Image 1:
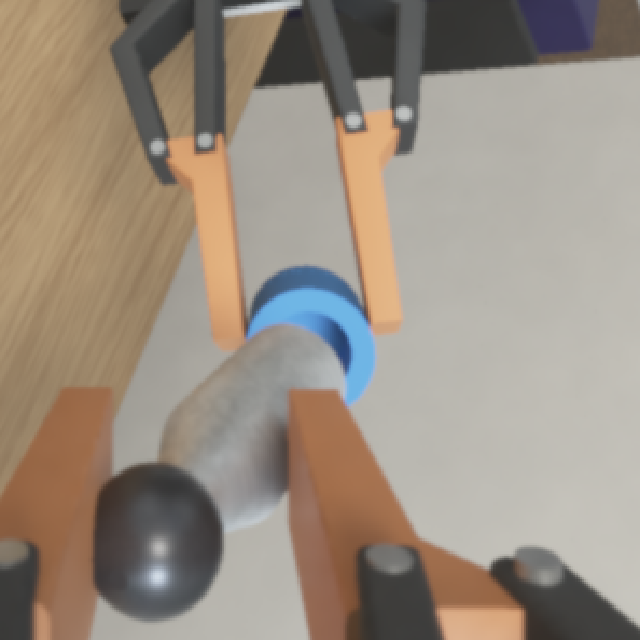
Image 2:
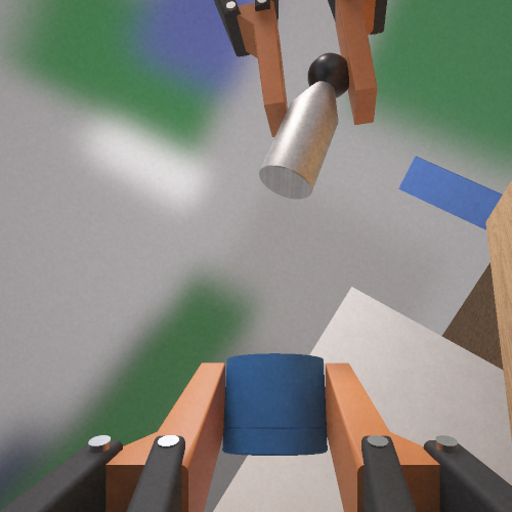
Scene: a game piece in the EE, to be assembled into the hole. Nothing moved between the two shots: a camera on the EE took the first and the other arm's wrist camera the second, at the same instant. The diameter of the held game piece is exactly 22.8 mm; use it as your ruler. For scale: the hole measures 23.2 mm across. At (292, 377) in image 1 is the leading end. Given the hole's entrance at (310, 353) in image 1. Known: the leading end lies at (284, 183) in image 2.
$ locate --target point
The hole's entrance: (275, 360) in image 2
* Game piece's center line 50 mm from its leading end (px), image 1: (187, 498)
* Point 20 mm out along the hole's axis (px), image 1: (312, 378)
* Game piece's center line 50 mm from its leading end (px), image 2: (322, 94)
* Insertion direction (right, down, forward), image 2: [0.00, 0.90, -0.43]
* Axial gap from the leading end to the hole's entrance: 65.7 mm
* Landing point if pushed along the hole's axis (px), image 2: (286, 354)
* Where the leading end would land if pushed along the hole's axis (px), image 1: (288, 295)
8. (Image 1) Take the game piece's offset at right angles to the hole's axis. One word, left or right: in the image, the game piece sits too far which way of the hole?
left
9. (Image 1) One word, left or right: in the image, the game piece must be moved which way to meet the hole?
right
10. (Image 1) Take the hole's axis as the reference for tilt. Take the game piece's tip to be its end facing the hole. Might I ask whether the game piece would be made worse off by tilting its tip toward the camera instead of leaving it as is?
Yes
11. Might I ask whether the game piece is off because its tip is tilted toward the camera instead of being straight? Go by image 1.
Yes
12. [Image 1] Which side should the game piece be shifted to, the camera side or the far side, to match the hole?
The far side, 16.4 mm.
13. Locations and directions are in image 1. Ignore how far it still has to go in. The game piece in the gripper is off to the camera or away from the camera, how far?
To the camera, 16.4 mm.
